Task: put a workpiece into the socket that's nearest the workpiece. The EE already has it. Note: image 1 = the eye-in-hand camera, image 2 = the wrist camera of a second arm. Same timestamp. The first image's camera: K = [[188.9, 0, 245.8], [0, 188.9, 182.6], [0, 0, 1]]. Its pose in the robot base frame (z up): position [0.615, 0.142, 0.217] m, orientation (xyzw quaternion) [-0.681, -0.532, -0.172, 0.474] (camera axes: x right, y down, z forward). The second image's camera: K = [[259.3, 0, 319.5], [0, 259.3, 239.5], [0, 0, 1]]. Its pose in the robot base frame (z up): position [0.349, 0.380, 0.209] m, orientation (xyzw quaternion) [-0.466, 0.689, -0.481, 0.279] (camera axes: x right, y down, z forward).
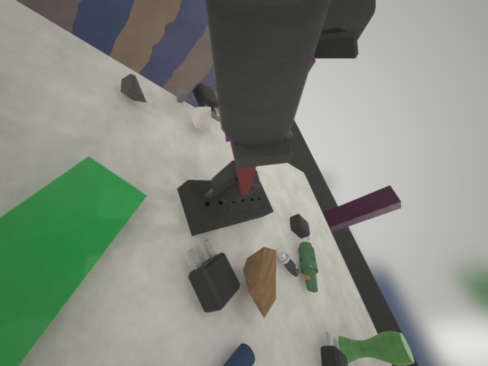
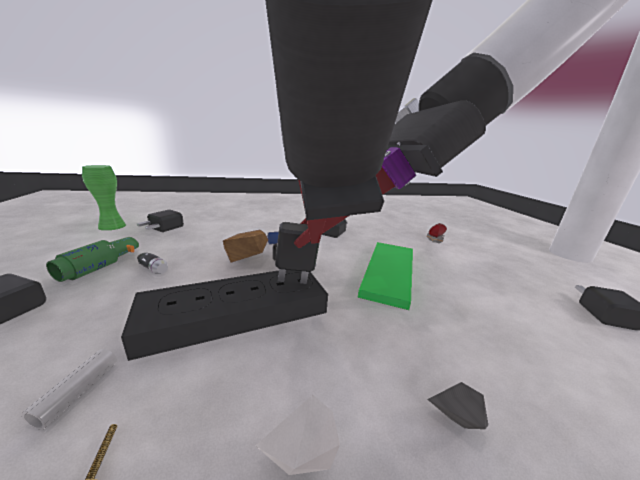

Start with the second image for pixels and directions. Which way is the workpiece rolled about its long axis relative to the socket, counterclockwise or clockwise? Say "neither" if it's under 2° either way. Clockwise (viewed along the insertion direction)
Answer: Clockwise
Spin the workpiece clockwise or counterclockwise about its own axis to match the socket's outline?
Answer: Counterclockwise
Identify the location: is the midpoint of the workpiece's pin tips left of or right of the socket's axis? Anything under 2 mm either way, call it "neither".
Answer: neither
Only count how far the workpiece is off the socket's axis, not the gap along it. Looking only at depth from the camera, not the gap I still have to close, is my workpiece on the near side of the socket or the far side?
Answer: It's on the near side.
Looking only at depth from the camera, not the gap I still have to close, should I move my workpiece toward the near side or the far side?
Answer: Toward the far side.
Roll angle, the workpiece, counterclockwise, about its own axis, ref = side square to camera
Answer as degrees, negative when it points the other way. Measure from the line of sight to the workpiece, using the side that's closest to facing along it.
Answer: 5
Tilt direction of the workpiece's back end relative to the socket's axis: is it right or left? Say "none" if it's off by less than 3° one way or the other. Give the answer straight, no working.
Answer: Right
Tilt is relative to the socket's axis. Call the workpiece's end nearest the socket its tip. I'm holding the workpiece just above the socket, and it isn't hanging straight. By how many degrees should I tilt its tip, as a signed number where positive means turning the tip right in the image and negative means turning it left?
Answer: 6°
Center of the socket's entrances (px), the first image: (214, 203)
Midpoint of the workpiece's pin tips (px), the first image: (215, 198)
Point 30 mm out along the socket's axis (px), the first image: (232, 192)
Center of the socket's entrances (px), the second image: (291, 282)
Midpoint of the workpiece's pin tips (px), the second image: (292, 282)
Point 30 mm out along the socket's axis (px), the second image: (291, 255)
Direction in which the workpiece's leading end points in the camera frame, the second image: [-0.17, 0.92, 0.35]
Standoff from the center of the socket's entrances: 3.1 mm
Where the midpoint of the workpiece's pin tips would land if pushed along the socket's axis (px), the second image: (292, 284)
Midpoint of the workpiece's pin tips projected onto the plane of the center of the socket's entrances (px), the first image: (213, 199)
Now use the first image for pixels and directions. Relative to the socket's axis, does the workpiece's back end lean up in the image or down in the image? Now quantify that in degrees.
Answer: Up, 3°
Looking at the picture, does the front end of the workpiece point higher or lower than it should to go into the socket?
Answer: lower
